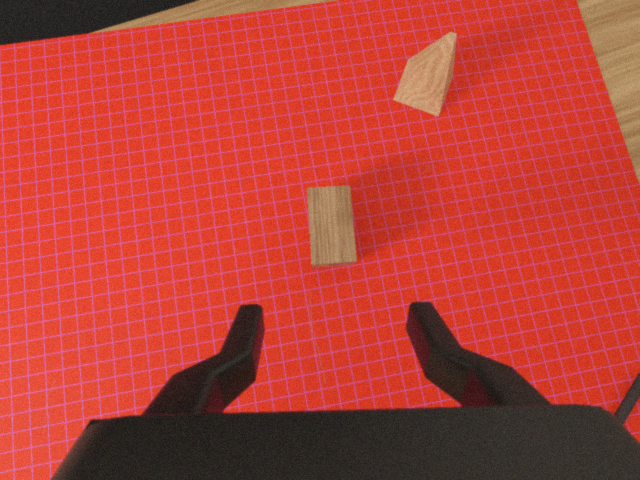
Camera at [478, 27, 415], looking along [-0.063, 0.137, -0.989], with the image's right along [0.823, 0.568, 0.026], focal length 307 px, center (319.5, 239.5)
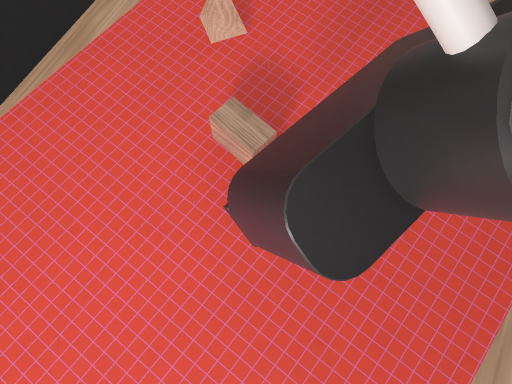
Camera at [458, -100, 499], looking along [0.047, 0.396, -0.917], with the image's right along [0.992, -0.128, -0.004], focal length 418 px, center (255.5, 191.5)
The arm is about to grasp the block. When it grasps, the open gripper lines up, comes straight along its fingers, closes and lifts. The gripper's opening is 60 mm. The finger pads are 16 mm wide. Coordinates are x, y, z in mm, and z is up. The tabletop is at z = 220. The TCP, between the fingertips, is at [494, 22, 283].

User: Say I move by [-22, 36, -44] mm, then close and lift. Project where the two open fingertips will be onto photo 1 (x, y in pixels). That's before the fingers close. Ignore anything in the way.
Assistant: [281, 235] and [384, 234]

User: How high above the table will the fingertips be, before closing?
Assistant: 19 mm

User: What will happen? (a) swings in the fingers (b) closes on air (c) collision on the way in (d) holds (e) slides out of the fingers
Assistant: d
